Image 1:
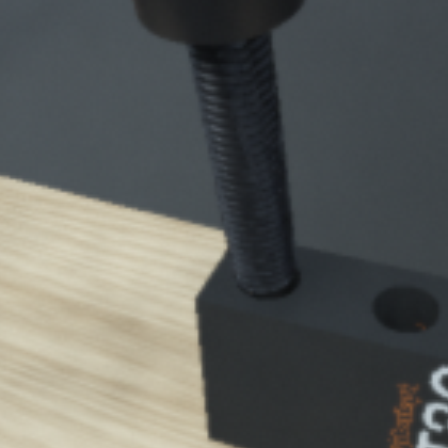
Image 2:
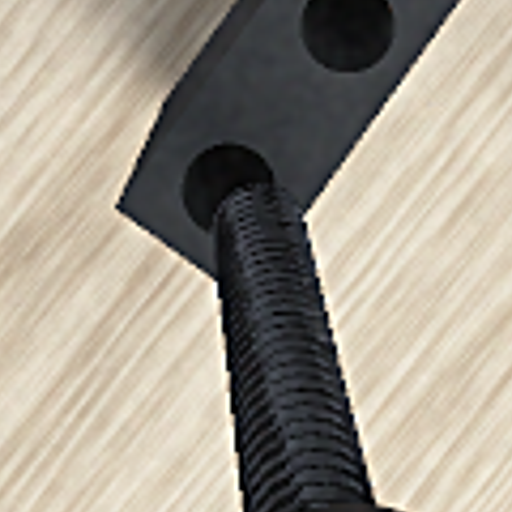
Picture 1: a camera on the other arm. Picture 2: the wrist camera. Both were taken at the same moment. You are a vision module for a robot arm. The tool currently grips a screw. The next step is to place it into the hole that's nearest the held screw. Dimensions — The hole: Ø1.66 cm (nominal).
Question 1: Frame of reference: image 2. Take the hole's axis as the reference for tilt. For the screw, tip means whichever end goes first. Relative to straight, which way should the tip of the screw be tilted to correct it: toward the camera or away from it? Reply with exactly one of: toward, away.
away
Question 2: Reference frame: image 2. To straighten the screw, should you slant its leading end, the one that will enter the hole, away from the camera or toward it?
away
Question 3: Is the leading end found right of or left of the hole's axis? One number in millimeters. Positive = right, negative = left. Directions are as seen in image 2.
6.1
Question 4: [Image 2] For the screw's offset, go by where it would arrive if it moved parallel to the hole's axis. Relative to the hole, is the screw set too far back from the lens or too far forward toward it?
Too far back from the lens, 1.2 mm.
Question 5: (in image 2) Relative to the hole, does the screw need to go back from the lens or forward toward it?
Forward toward the lens, 1.2 mm.
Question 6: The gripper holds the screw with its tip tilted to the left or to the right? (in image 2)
The tip is tilted to the left.
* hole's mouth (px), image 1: (268, 277)
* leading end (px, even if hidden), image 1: (264, 268)
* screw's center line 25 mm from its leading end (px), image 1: (254, 197)
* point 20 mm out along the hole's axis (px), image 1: (266, 213)
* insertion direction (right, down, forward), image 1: [0.10, 0.80, 0.60]
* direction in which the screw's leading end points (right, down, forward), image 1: [0.19, 0.66, 0.73]
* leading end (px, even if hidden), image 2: (258, 224)
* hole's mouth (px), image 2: (228, 190)
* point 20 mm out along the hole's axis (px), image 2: (216, 243)
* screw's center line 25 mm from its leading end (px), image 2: (274, 318)
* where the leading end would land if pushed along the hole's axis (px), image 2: (261, 204)
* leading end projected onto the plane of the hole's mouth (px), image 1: (265, 293)
